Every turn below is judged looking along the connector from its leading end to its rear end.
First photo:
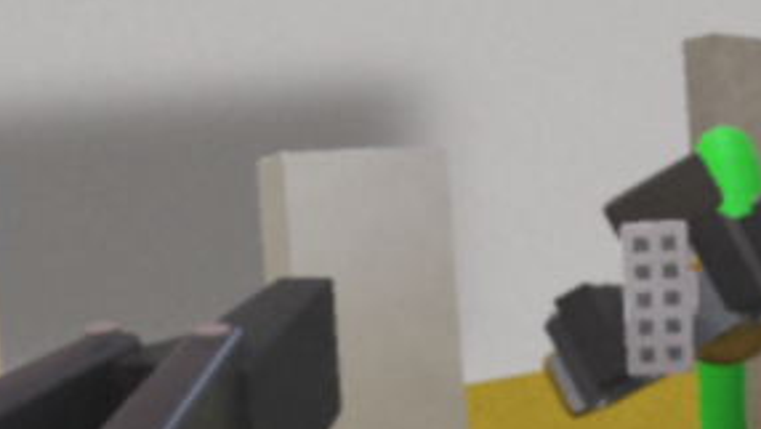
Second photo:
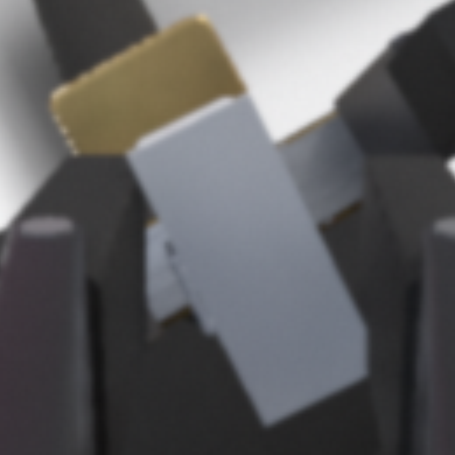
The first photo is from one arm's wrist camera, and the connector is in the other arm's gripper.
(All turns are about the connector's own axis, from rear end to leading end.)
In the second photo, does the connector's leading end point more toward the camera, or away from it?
Away
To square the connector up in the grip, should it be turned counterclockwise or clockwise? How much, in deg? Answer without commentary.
26.4° counterclockwise
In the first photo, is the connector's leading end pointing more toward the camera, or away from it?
Toward
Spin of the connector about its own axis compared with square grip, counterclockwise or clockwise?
Clockwise
